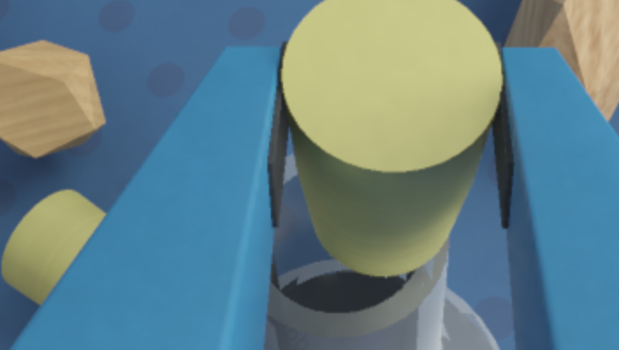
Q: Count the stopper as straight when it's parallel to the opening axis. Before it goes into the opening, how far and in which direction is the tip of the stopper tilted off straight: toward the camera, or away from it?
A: 5° away from the camera
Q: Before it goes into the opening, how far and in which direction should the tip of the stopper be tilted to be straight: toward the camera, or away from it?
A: 5° toward the camera
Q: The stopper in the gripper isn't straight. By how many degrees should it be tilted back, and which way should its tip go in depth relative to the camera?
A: 5°, tip toward the camera
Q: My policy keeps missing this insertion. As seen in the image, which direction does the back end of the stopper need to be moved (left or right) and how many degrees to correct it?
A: Left, 2 degrees
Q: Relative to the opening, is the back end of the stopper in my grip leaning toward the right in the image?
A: Yes
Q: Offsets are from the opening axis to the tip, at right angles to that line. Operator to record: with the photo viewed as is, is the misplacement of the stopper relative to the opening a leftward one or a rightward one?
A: Rightward
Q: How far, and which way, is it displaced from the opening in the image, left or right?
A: 6.0 mm right
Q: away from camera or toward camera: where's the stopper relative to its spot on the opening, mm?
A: away from camera, 2.0 mm
